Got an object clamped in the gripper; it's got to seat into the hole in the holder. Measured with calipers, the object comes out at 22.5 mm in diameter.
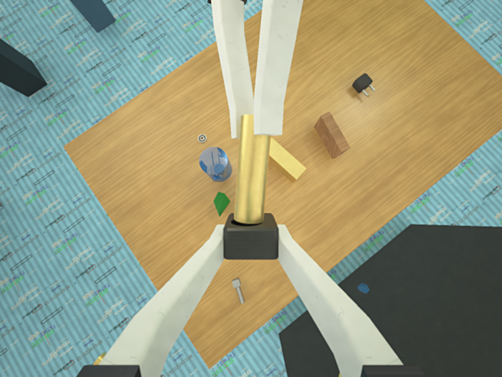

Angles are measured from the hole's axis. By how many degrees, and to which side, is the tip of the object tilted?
4.3° to the left

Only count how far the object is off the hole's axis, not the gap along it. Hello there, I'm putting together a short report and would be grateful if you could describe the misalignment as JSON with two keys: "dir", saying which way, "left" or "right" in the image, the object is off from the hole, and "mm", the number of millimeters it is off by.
{"dir": "right", "mm": 1}

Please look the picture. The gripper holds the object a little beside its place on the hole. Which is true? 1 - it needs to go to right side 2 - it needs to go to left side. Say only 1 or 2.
2
